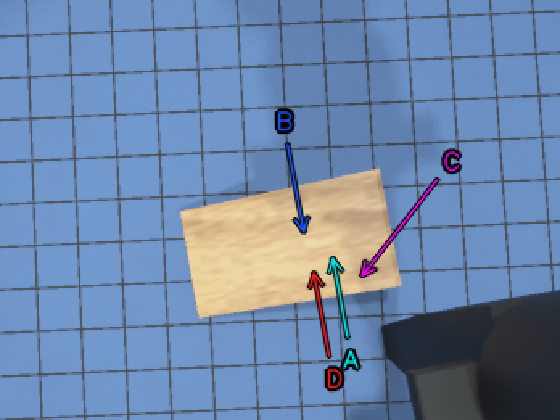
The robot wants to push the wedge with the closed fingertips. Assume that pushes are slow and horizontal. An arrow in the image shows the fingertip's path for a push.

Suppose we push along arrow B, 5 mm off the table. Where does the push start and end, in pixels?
From (287, 144) to (303, 231)

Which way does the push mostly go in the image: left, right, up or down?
down

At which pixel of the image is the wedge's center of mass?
(307, 243)

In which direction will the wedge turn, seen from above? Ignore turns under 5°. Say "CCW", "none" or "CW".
none
